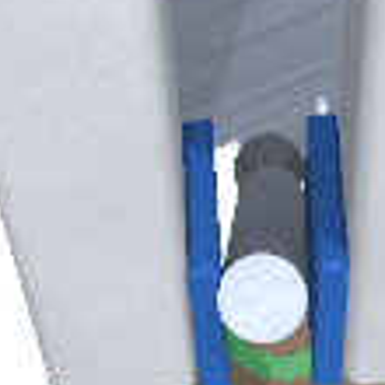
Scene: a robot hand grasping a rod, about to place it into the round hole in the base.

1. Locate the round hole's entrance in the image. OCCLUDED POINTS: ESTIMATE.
(268, 169)
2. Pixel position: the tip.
(271, 201)
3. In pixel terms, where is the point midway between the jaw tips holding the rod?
(266, 321)
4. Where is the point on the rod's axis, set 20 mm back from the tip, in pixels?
(267, 242)
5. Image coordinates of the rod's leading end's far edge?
(274, 235)
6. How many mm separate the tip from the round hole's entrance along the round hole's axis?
6 mm
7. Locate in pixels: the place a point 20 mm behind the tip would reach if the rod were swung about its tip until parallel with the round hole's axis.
(278, 268)
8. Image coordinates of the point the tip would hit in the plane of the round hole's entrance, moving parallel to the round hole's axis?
(269, 184)
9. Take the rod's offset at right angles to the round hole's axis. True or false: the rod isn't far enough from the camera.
False
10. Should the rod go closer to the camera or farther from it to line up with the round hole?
Closer
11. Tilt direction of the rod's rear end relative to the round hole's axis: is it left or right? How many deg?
2° left
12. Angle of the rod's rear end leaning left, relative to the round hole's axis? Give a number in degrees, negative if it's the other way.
+2
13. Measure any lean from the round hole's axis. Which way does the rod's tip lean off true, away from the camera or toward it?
Away
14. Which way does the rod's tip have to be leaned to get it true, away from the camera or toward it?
Toward
